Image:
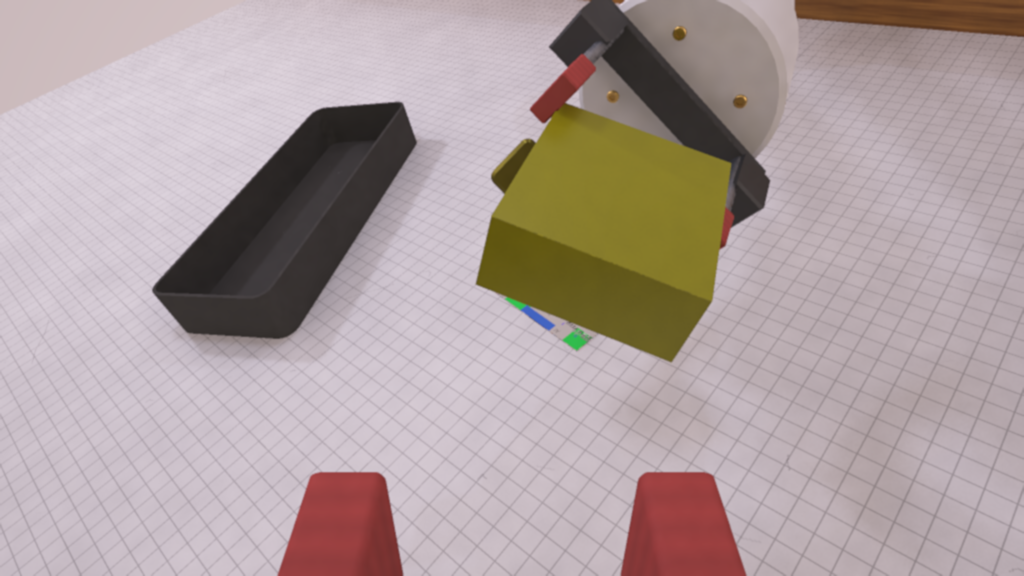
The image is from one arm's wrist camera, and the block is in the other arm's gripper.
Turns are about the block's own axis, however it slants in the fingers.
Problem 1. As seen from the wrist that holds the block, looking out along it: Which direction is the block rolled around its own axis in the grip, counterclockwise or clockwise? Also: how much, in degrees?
clockwise, 26°
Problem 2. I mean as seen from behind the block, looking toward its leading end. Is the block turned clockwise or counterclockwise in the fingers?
clockwise
